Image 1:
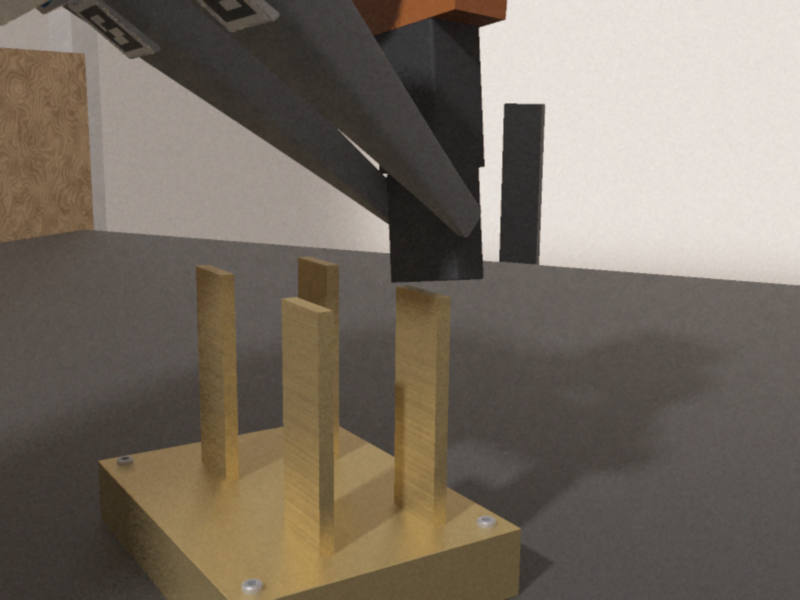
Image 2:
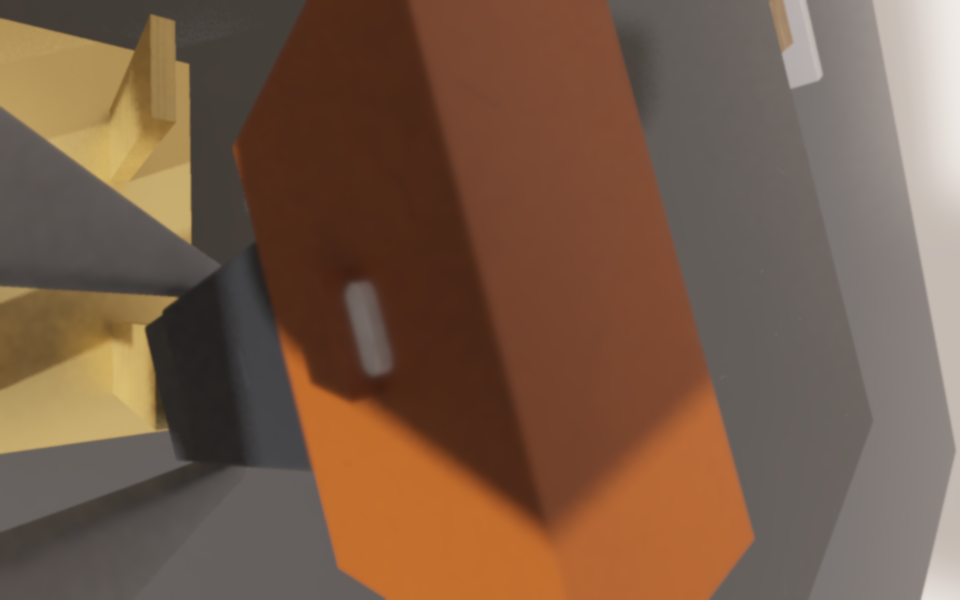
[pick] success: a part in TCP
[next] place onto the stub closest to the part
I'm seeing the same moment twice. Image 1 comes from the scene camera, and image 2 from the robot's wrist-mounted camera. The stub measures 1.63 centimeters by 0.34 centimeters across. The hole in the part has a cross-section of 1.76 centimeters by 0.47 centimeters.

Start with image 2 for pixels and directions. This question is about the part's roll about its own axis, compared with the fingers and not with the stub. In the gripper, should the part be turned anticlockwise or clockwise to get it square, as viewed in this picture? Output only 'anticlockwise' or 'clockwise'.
clockwise
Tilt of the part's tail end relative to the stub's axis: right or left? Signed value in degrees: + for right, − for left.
+3
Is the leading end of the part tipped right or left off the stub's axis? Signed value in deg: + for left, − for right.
+3
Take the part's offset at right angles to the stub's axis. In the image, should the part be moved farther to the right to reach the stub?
No
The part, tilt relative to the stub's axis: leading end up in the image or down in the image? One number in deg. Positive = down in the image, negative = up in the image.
+10
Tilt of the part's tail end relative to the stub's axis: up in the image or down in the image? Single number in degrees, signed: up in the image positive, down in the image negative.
+10
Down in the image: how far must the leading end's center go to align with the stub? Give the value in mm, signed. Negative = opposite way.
-1.4
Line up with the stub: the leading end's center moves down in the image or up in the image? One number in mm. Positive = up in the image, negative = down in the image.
+1.4
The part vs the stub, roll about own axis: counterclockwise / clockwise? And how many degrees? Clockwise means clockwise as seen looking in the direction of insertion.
counterclockwise, 9°
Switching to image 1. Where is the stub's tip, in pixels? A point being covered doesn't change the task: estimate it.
[422, 291]
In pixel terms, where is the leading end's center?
[436, 281]
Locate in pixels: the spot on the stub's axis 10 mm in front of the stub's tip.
[423, 246]
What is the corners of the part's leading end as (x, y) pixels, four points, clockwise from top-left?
[389, 282], [417, 281], [485, 279], [457, 280]
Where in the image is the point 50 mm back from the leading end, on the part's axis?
[426, 52]
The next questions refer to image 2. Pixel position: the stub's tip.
[167, 377]
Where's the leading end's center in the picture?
[189, 386]
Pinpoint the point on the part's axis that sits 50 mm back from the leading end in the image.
[343, 341]
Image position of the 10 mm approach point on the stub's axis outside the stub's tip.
[181, 383]
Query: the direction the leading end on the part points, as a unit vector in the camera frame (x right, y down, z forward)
[-0.67, 0.20, 0.72]
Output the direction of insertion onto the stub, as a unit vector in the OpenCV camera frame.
[-0.64, 0.02, 0.77]
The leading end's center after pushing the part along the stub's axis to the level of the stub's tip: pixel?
[185, 384]
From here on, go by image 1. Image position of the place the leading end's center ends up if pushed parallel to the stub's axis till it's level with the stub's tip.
[436, 291]
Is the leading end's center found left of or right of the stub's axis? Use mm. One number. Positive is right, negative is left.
+3.0
